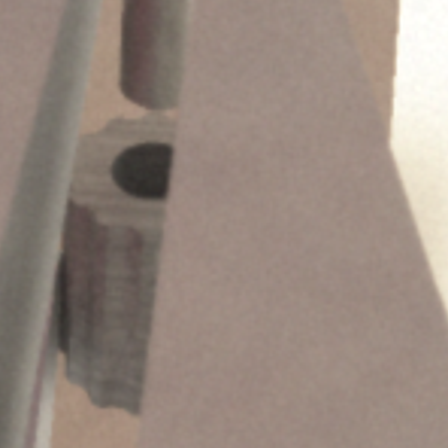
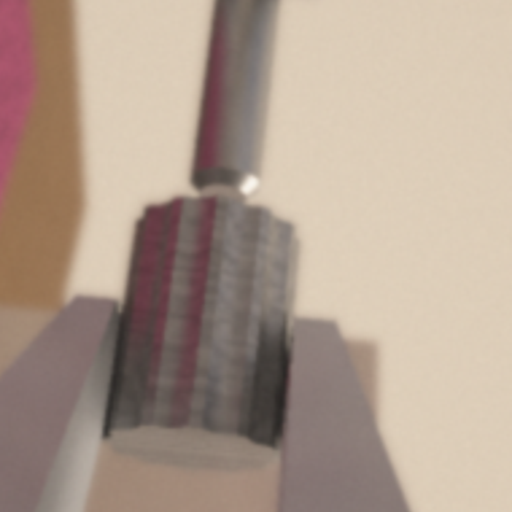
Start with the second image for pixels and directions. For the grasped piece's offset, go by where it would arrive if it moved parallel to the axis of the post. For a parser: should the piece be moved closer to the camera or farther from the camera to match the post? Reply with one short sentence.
It should be moved farther from the camera.
